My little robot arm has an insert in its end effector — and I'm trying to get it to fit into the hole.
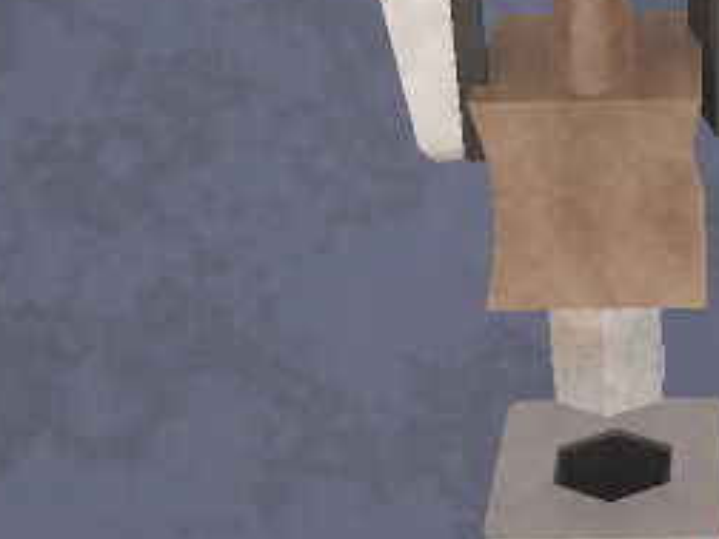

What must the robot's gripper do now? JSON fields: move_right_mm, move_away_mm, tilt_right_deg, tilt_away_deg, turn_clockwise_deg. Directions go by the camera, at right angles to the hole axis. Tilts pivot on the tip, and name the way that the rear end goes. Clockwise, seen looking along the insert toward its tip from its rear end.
{"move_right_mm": -0.1, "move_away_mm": 0.1, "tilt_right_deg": 0, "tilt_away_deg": 0, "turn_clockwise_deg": 0}
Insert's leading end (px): (610, 386)
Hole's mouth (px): (613, 464)
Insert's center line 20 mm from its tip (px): (598, 163)
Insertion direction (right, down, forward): [0.02, 0.89, 0.46]
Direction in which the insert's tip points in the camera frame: [0.02, 0.89, 0.46]
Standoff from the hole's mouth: 7.7 mm
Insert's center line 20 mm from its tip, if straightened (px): (598, 163)
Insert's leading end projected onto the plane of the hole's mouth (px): (614, 464)
